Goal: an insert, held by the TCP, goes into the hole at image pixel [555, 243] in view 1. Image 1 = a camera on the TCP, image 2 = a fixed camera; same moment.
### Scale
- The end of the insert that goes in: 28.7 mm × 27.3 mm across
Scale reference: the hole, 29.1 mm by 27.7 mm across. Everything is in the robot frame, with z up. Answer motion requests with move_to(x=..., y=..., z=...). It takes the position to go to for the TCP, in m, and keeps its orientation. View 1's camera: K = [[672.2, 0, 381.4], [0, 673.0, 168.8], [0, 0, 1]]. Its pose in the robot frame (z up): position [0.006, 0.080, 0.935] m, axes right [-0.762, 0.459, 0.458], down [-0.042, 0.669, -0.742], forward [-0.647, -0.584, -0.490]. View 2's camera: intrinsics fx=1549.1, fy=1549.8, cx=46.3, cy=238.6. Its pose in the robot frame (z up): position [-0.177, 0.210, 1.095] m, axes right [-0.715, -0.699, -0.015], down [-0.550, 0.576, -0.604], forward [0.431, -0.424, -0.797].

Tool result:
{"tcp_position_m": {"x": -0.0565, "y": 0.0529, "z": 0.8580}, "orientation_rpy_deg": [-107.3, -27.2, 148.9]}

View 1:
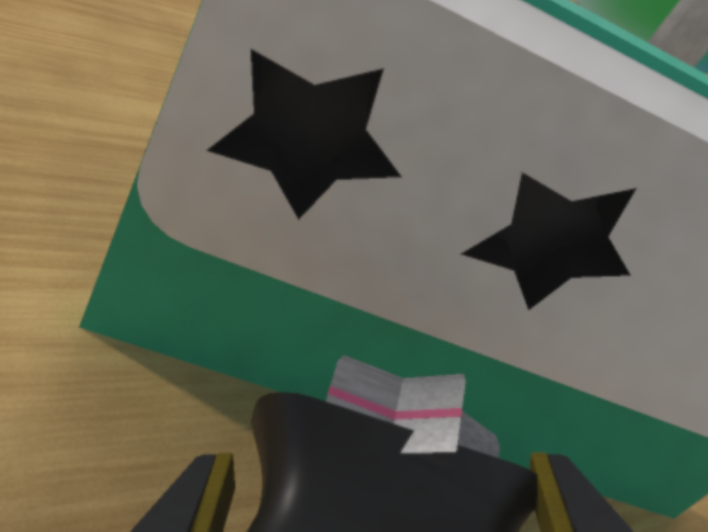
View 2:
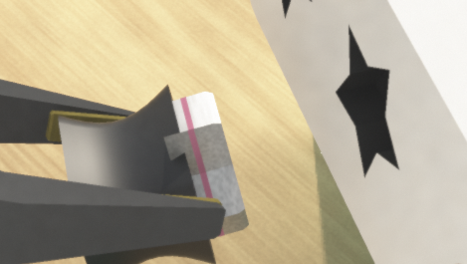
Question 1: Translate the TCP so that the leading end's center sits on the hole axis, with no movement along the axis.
move_to(x=-0.0686, y=0.0602, z=0.8833)
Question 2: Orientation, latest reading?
[-107.3, -27.2, 148.9]
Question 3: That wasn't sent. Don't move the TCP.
move_to(x=-0.0565, y=0.0529, z=0.8580)
